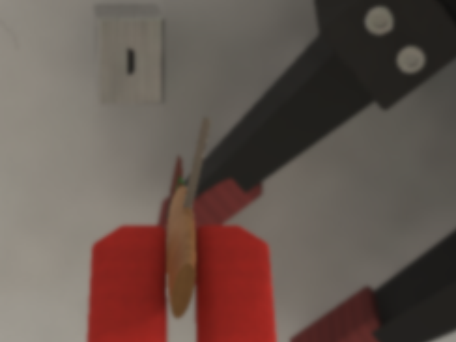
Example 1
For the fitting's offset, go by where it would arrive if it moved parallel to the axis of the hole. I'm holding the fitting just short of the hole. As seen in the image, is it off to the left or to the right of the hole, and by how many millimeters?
To the right, 1.4 mm
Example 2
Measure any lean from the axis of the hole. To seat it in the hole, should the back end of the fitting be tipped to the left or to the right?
right
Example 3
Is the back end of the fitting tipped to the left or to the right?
left
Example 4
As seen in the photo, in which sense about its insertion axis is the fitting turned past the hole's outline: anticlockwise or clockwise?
clockwise
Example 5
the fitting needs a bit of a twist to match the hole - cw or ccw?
ccw
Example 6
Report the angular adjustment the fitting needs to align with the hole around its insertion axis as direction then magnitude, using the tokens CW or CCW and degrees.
CCW 12
